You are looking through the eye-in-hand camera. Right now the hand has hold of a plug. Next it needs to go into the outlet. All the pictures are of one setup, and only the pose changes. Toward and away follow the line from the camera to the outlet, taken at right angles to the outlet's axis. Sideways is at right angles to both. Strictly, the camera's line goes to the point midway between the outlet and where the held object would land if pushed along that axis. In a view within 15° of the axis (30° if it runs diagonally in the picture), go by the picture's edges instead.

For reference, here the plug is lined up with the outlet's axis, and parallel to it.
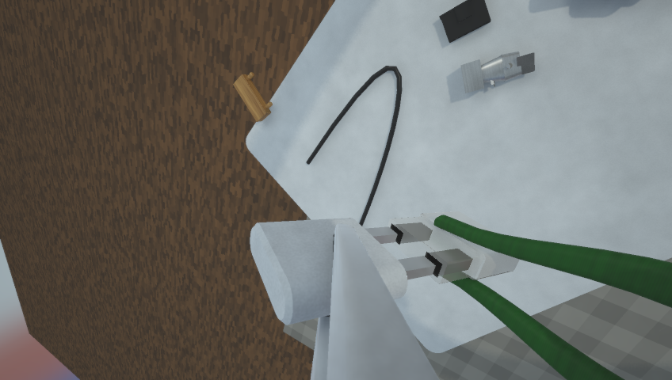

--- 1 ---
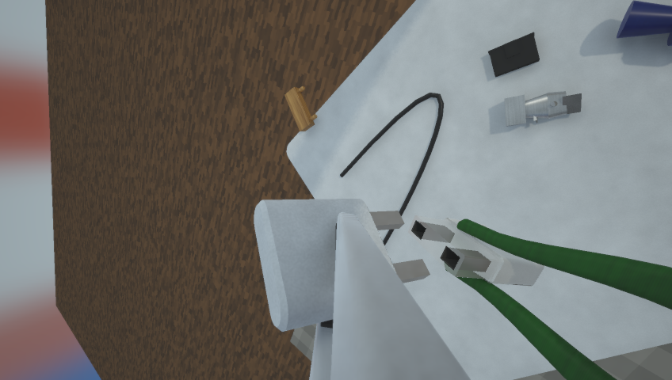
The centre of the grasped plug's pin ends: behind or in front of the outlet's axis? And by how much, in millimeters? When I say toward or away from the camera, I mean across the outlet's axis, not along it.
In front, 2.5 mm
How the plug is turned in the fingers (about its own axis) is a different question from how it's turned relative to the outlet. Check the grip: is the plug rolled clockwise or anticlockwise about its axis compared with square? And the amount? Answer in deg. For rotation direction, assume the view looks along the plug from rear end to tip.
Clockwise, 28.9 deg
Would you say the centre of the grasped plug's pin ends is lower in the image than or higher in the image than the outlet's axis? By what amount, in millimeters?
Lower, 1.2 mm
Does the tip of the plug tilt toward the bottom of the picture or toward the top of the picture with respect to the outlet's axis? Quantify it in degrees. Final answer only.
Up, 10.4 deg
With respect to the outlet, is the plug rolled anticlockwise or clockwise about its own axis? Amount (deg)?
Clockwise, 28.9 deg
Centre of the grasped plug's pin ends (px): [411, 242]
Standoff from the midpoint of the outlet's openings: 13.4 mm

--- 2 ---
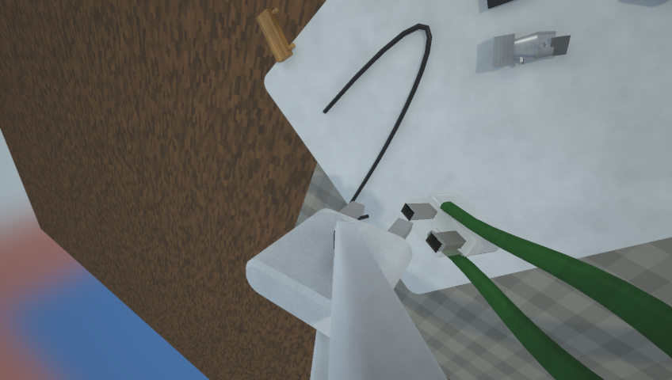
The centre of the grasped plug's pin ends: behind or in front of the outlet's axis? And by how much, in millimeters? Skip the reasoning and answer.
In front, 7.4 mm
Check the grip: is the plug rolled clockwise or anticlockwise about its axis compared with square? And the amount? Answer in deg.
Anticlockwise, 2.6 deg
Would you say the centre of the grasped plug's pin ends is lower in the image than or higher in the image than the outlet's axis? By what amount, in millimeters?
Higher, 6.6 mm
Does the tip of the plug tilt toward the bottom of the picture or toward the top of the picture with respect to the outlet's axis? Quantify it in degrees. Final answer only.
Up, 24.0 deg
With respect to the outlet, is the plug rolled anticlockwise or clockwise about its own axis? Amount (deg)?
Anticlockwise, 14.0 deg
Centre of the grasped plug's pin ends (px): [381, 214]
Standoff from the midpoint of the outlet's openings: 29.6 mm

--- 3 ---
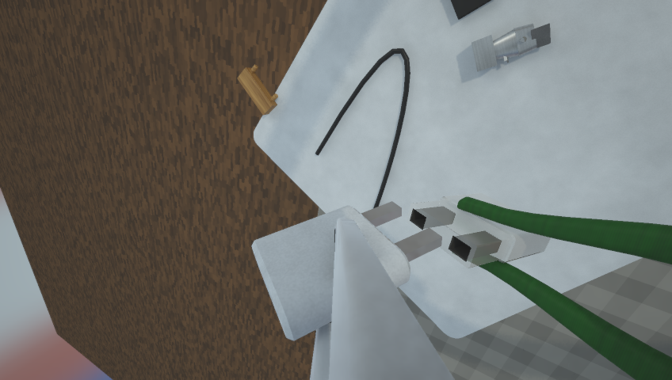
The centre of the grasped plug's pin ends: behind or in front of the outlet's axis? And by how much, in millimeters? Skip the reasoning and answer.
Behind, 1.5 mm
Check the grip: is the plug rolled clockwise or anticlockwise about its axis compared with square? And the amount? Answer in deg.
Clockwise, 0.1 deg
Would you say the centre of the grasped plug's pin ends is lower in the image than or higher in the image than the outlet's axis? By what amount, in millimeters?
Higher, 5.6 mm
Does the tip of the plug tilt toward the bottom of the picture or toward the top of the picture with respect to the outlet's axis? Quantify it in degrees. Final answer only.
Up, 12.9 deg
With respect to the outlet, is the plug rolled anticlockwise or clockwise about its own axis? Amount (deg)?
0.0 deg
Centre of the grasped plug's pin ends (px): [415, 221]
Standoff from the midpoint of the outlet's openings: 8.2 mm

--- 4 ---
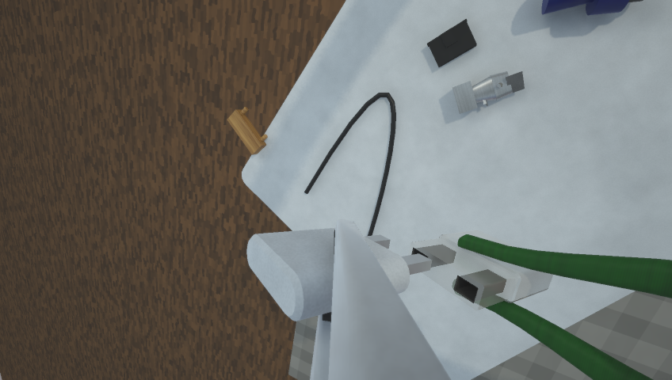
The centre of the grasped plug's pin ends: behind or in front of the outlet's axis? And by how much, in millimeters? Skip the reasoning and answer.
Behind, 11.9 mm
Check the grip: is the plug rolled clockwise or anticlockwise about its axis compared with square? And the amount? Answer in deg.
Anticlockwise, 11.3 deg
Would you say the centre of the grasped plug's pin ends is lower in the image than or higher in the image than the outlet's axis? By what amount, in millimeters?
Higher, 10.5 mm
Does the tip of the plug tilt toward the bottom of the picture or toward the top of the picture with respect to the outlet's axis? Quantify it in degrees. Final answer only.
Up, 0.3 deg
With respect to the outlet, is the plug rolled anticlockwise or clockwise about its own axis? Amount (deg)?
Anticlockwise, 4.6 deg
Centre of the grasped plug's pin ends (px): [403, 250]
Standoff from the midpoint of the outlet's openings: 4.1 mm

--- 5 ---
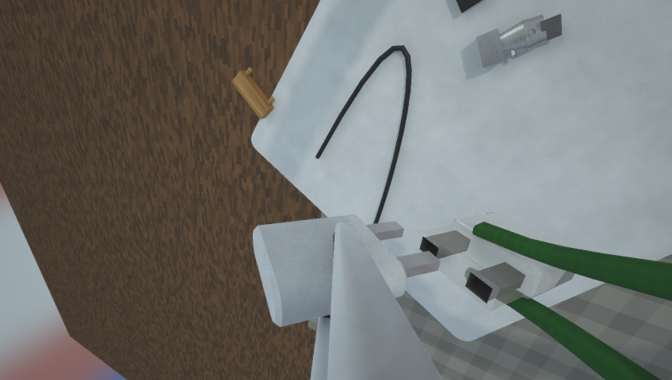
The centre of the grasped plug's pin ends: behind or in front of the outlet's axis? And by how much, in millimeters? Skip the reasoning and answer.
Behind, 12.2 mm
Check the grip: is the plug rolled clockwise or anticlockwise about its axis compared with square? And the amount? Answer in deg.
Clockwise, 0.5 deg
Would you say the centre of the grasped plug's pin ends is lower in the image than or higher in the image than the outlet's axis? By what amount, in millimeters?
Higher, 11.1 mm
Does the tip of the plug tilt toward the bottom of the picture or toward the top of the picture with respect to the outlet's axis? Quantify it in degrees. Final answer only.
Down, 3.2 deg
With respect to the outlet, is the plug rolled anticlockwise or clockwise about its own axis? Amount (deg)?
0.0 deg
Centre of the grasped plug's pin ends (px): [415, 243]
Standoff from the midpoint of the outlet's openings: 1.3 mm

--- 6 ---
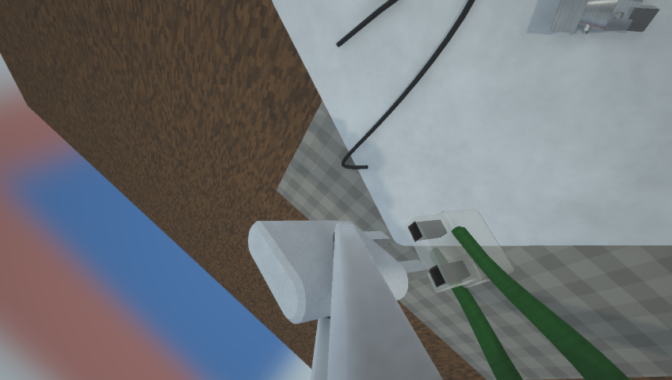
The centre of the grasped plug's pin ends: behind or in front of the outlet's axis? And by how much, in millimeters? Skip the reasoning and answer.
In front, 5.4 mm
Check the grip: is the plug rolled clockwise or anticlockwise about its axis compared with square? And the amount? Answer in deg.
Clockwise, 0.2 deg
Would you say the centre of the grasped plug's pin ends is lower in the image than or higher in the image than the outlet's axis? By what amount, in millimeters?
Higher, 1.8 mm
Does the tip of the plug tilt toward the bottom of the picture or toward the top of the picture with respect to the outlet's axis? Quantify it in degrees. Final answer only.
Down, 2.4 deg
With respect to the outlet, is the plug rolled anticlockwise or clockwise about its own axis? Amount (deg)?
Anticlockwise, 31.8 deg
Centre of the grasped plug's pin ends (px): [402, 252]
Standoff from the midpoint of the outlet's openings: 18.3 mm

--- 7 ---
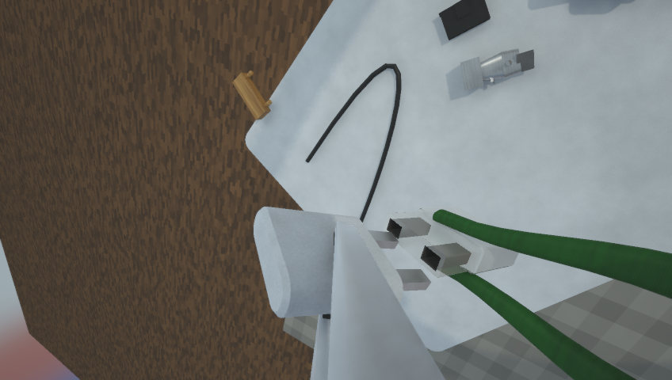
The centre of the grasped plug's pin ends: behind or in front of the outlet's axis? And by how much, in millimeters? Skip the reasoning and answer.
Behind, 2.0 mm
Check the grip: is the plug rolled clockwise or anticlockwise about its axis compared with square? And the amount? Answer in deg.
Clockwise, 8.6 deg
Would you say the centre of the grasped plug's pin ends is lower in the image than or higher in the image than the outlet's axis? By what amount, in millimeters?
Lower, 6.2 mm
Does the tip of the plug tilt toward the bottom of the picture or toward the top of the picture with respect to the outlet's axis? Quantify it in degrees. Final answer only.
Down, 7.4 deg
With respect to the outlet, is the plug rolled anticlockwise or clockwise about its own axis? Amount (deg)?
Clockwise, 8.8 deg
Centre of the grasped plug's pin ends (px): [408, 258]
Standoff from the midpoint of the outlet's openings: 1.2 mm
